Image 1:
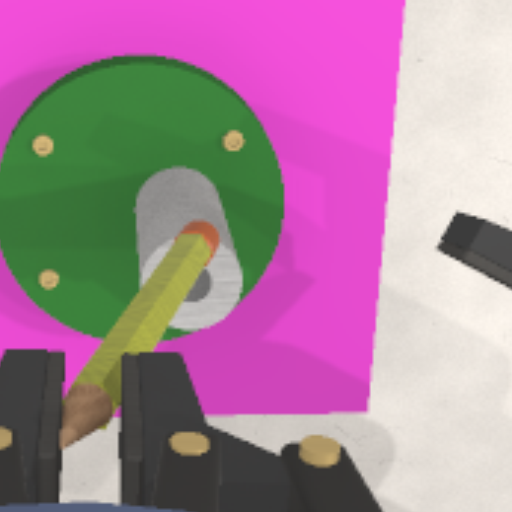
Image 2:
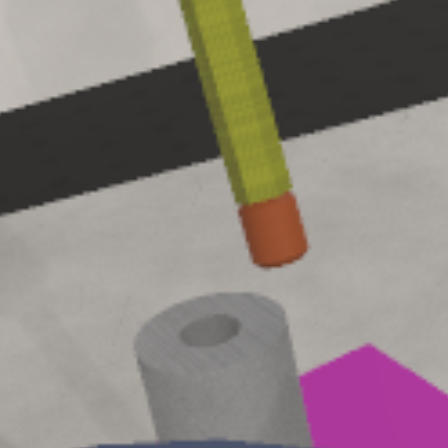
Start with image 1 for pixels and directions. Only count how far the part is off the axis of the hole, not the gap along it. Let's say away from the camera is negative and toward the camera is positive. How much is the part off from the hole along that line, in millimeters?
+12 mm
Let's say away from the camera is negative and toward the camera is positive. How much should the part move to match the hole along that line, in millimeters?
-12 mm
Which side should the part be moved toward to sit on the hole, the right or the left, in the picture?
left
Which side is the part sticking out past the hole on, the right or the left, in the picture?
right
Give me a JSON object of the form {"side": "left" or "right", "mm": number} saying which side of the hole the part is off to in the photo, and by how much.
{"side": "right", "mm": 4}
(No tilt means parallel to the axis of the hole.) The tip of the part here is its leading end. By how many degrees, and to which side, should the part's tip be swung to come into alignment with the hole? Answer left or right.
14 degrees, left
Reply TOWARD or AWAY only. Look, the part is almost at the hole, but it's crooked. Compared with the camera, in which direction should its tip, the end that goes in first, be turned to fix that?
TOWARD
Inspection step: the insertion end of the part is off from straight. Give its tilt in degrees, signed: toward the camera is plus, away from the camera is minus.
-6°
